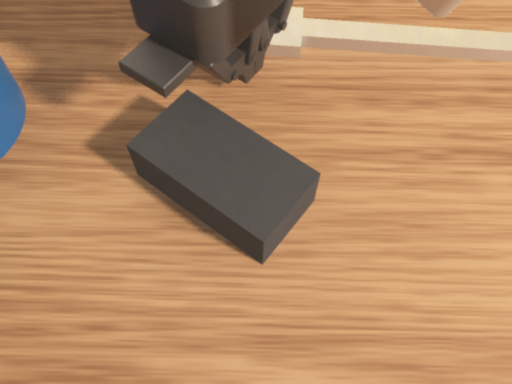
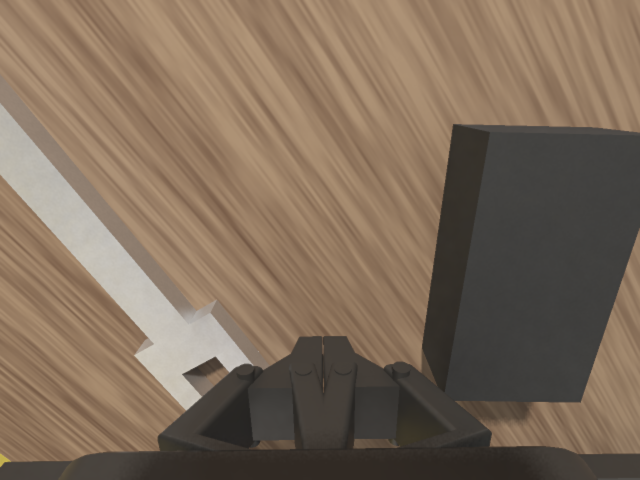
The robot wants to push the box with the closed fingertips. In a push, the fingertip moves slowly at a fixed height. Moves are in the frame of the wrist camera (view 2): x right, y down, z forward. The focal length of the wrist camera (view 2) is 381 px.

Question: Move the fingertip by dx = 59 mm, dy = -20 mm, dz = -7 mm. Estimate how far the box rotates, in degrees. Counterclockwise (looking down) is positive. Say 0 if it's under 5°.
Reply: 44

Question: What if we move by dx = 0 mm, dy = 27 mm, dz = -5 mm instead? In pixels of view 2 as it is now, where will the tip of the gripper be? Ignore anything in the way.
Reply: [323, 455]
